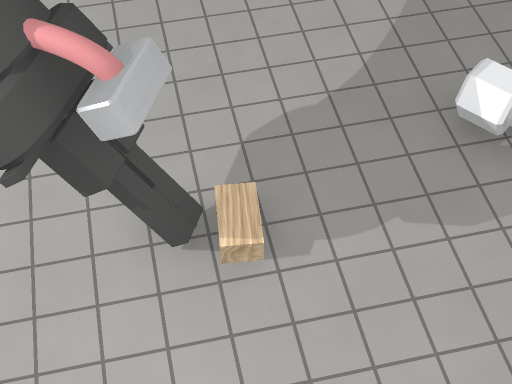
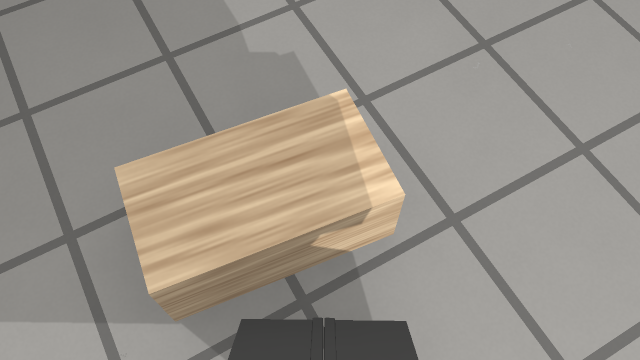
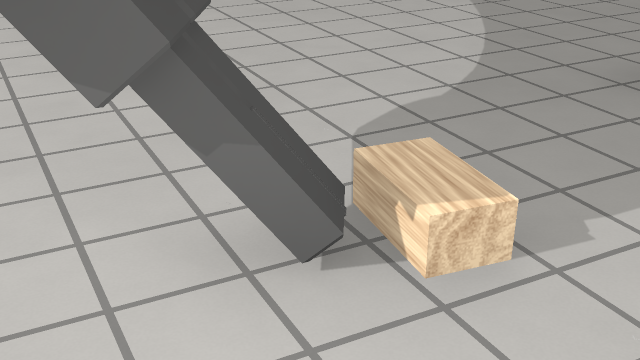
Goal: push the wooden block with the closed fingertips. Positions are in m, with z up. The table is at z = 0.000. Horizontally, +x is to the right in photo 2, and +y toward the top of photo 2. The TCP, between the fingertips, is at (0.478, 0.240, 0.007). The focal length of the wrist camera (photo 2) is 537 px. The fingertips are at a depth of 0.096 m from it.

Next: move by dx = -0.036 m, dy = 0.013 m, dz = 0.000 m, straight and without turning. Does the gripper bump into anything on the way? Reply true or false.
true

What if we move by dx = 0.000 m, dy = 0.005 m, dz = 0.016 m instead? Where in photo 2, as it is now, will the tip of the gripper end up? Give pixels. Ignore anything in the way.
(323, 302)

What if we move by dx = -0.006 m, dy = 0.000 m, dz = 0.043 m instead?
(271, 274)
